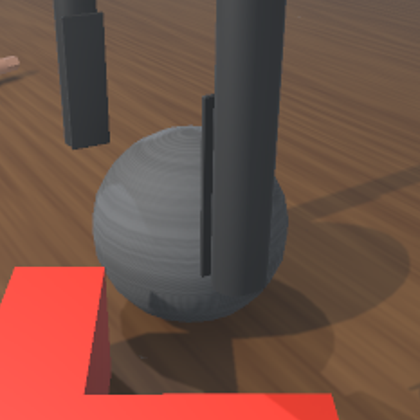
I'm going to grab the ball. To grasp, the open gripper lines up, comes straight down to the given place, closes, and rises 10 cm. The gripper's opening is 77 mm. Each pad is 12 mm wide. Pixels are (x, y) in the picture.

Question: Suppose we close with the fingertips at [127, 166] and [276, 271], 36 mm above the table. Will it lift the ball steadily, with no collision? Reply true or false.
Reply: true
